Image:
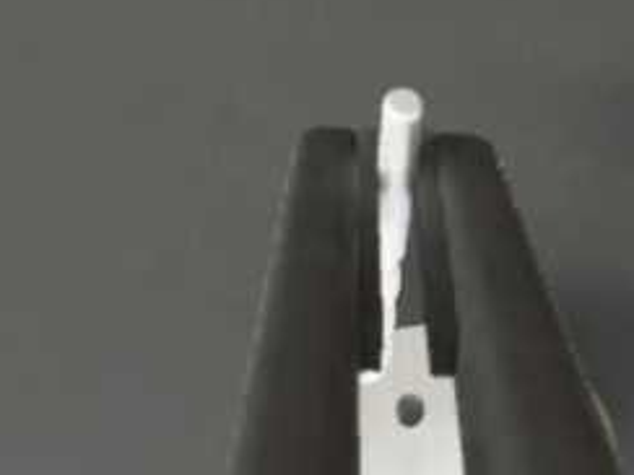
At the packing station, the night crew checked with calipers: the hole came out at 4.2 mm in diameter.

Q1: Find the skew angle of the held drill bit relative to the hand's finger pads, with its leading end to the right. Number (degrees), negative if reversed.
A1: 0

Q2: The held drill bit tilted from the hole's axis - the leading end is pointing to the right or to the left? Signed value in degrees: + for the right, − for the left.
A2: -25

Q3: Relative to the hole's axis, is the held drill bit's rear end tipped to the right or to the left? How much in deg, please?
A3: right, 25°

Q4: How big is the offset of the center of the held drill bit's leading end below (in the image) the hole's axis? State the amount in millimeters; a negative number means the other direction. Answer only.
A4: 0

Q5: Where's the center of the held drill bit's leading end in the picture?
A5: (373, 373)

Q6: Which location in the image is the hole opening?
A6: (410, 409)

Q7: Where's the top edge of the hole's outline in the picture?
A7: (408, 392)

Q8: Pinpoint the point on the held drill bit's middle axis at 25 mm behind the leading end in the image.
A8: (384, 275)

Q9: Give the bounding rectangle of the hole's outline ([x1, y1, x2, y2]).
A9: [395, 392, 425, 427]

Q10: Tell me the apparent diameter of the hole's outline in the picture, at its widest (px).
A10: 35 px

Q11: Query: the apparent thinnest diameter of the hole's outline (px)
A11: 29 px

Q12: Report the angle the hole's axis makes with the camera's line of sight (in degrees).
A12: 28°

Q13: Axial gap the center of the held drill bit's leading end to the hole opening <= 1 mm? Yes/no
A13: no

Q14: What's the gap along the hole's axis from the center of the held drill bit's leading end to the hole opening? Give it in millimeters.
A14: 11 mm

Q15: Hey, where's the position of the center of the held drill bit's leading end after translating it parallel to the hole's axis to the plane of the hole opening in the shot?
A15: (405, 408)

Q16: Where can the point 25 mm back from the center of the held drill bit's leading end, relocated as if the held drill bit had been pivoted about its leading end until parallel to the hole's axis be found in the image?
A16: (289, 279)
